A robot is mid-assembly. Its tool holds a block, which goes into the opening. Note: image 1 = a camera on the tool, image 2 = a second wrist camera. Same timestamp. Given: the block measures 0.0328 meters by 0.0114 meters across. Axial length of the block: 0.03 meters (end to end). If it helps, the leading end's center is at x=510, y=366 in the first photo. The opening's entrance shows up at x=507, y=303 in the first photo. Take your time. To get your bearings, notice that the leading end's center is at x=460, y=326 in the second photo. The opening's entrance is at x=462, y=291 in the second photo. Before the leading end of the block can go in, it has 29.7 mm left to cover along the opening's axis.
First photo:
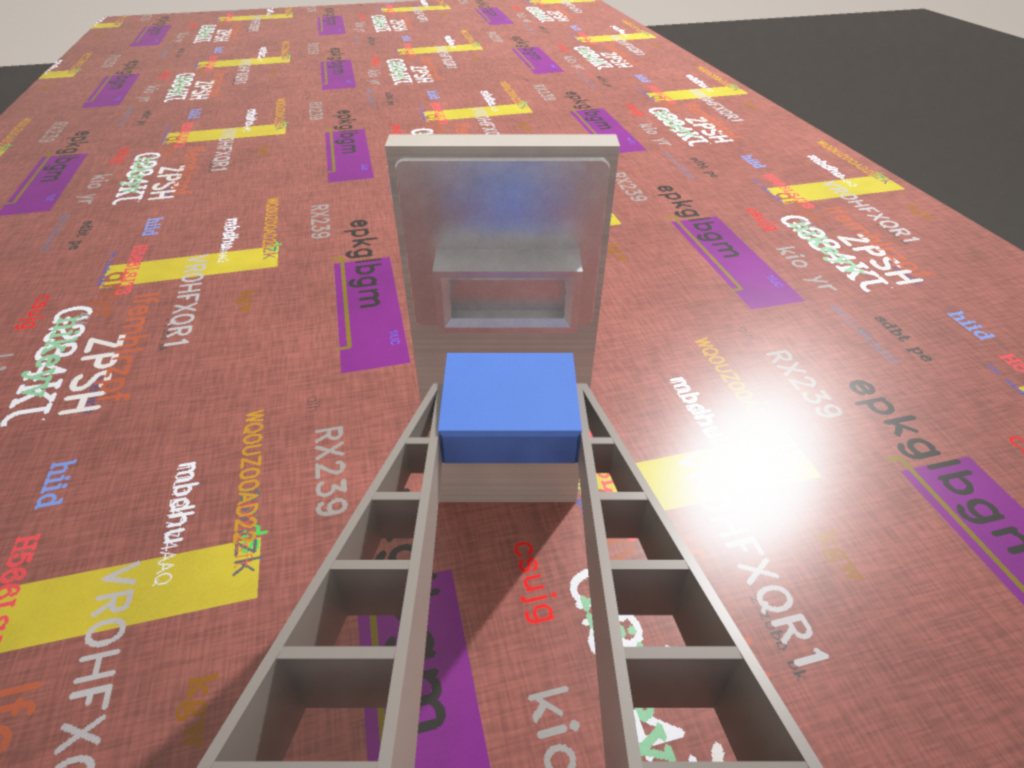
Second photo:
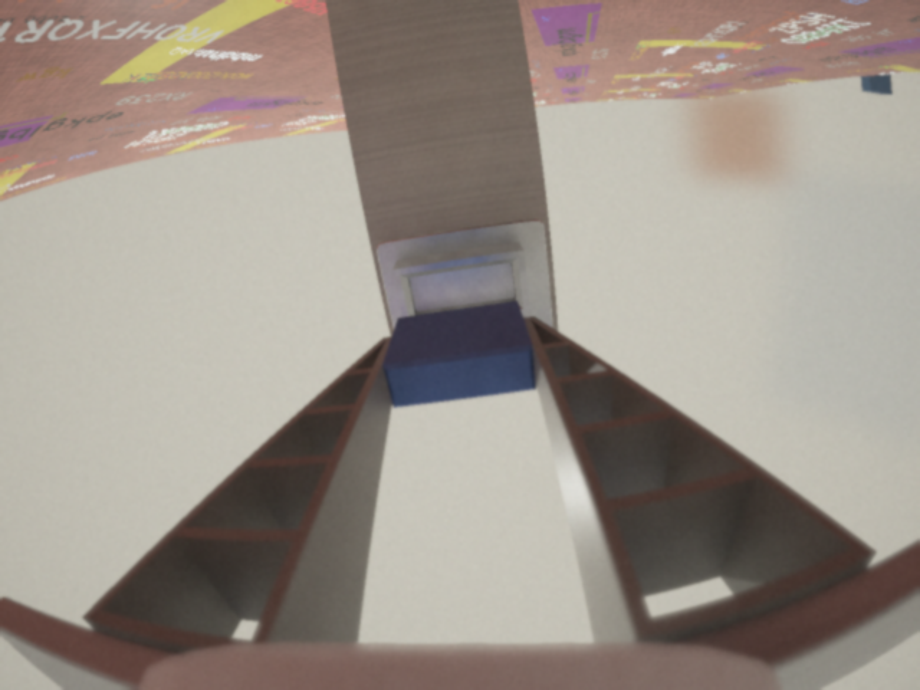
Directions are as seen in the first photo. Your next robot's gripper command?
It's lined up and straight, so guide it straight in.

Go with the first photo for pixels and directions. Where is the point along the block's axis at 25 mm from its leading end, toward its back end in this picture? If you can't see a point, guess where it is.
x=509, y=435

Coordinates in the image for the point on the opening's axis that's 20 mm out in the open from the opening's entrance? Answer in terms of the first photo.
x=507, y=344

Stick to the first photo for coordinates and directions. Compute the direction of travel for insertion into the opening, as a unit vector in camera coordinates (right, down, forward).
[0.00, -0.68, 0.73]

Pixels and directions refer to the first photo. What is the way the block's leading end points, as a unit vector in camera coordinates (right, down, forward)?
[0.00, -0.68, 0.73]

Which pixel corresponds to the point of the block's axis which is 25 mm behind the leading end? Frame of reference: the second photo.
x=460, y=369

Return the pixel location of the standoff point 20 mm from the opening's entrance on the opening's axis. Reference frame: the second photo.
x=462, y=313

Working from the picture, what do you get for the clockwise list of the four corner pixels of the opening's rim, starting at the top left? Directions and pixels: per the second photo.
x=406, y=279, x=512, y=264, x=517, y=304, x=414, y=318

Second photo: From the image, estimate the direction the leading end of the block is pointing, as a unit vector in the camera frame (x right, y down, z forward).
[0.00, -0.42, 0.91]

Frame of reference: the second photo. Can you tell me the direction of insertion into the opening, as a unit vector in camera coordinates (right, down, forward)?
[0.00, -0.42, 0.91]

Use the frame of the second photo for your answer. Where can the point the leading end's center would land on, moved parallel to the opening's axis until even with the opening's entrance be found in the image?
x=460, y=292

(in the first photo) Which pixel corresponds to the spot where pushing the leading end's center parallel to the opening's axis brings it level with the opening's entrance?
x=510, y=303

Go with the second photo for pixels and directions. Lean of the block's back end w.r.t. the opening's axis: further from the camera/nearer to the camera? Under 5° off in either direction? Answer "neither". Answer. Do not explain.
neither
